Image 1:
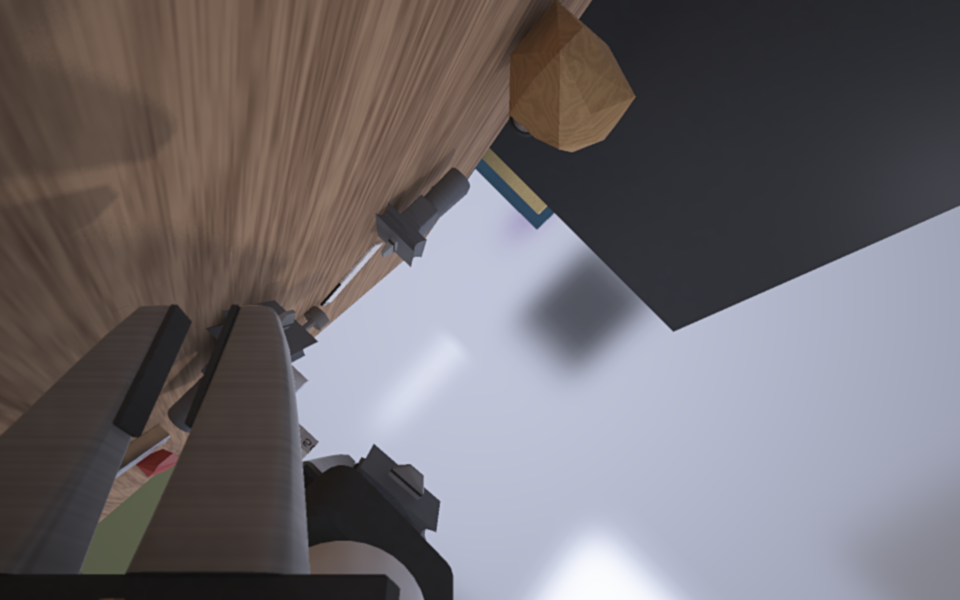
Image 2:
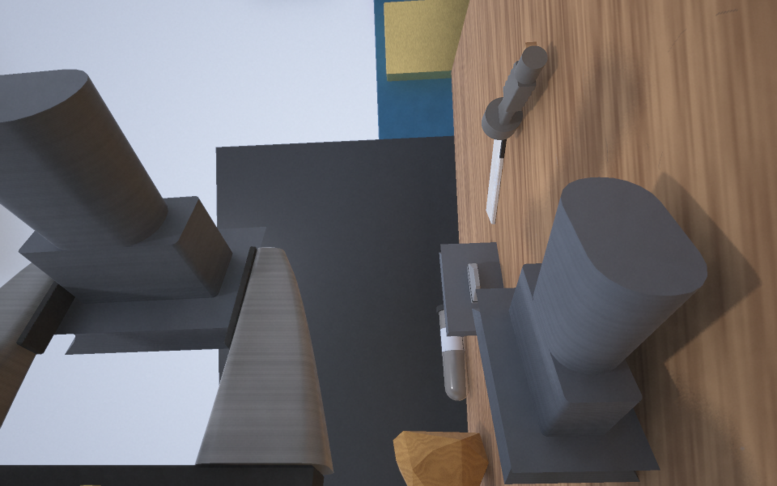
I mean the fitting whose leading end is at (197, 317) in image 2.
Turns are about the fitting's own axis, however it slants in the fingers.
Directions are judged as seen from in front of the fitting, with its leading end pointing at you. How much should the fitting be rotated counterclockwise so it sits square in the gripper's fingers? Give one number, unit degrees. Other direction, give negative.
0
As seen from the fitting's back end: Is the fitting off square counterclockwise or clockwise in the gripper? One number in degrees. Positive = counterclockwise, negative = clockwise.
0
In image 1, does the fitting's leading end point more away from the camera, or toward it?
toward
